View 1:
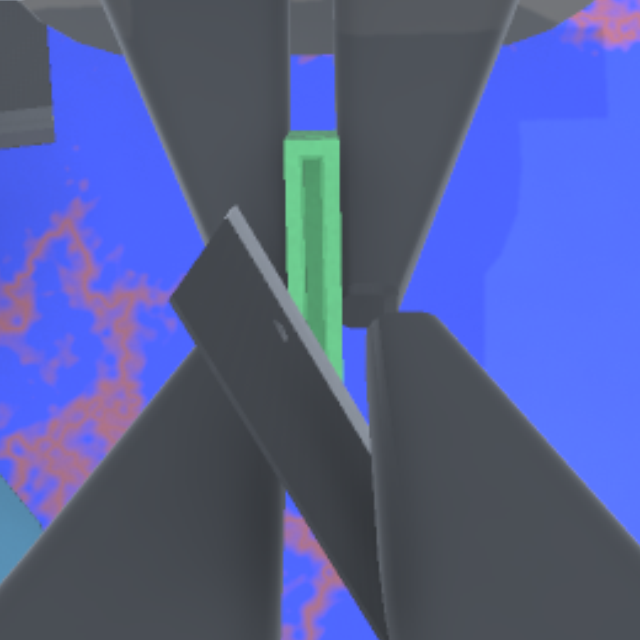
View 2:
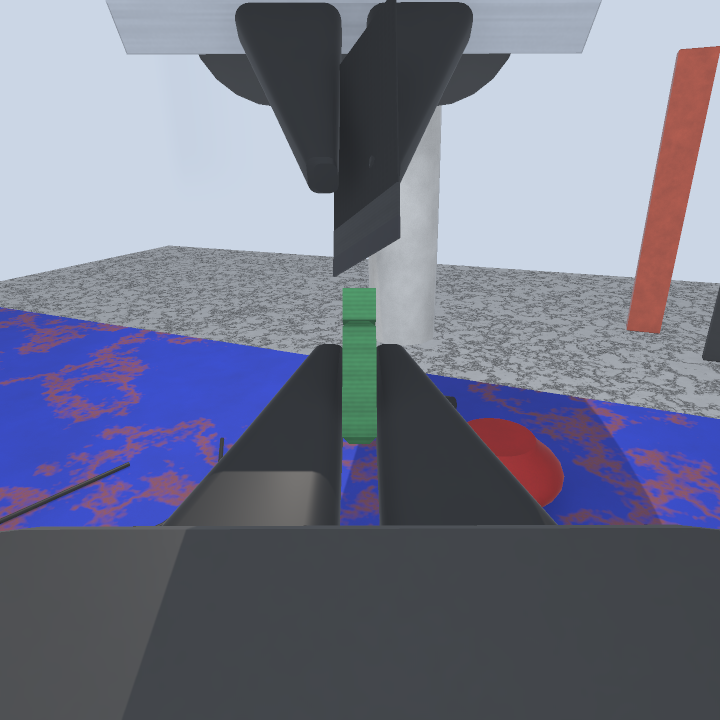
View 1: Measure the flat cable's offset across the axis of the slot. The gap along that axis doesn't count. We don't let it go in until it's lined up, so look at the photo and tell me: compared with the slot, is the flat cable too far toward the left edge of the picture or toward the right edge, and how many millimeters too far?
Toward the left edge, 0.7 mm
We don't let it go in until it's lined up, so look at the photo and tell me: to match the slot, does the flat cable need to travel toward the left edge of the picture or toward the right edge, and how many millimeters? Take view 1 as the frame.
Toward the right edge, 0.7 mm
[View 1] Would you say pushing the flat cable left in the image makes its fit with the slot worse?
Yes
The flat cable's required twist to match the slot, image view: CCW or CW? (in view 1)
CW
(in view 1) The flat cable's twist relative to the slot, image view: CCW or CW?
CCW
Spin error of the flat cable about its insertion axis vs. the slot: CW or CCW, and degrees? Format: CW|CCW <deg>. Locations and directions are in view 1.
CCW 29
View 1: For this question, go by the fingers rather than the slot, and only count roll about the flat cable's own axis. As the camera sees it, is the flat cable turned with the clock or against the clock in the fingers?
against
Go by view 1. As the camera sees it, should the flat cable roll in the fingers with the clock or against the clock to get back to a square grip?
with the clock
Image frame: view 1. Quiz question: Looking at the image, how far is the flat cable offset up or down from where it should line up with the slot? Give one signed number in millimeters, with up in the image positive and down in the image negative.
-1.2 mm
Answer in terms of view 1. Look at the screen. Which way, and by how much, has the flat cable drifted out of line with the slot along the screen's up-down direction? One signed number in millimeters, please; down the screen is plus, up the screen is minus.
+1.2 mm
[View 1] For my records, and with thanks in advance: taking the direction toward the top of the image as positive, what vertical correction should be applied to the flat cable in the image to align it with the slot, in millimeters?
+1.2 mm
